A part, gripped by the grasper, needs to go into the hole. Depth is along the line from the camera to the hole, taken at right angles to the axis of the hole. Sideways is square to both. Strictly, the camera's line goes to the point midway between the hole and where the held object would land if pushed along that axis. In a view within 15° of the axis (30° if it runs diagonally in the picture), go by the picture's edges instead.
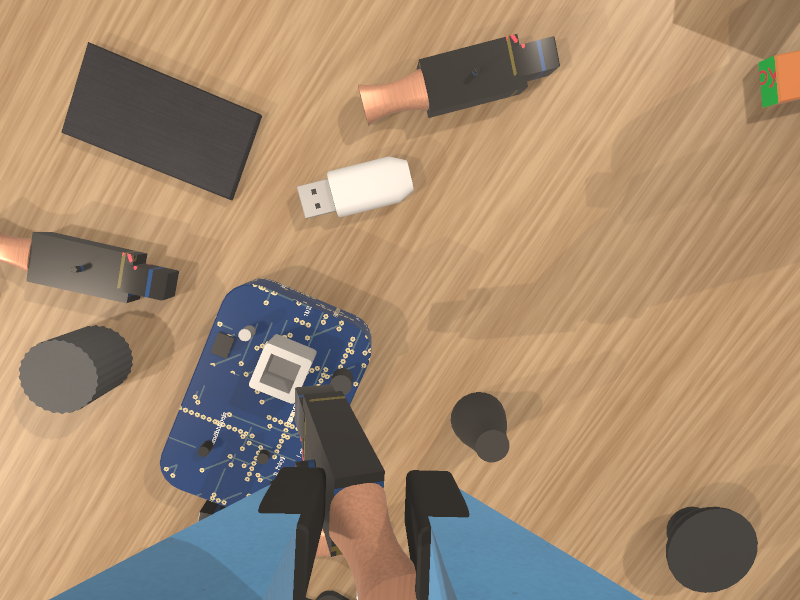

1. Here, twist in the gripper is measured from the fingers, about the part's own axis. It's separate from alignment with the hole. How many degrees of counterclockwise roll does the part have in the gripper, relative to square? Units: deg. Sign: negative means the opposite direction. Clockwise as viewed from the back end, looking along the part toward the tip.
-1.1
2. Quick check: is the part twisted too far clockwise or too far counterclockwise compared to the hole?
counterclockwise
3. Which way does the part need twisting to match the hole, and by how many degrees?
Clockwise, 21.0°
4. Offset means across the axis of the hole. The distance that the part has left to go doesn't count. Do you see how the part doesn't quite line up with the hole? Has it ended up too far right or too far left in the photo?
It's ended up too far right.
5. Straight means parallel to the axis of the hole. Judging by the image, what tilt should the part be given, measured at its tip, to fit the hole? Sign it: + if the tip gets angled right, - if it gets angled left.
19.4°
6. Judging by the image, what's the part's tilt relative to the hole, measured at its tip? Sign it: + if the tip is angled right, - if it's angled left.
-19.4°
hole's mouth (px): (280, 373)
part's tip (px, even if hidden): (312, 401)
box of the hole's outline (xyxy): [259, 353, 301, 394]
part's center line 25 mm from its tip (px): (331, 449)
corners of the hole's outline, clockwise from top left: (271, 353), (301, 365), (289, 394), (259, 382)
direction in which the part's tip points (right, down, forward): [-0.35, -0.28, 0.90]
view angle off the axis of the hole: 20.6 degrees
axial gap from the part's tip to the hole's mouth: 22.4 mm
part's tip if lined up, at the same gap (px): (264, 397)
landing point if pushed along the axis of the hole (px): (321, 377)
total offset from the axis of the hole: 13.8 mm
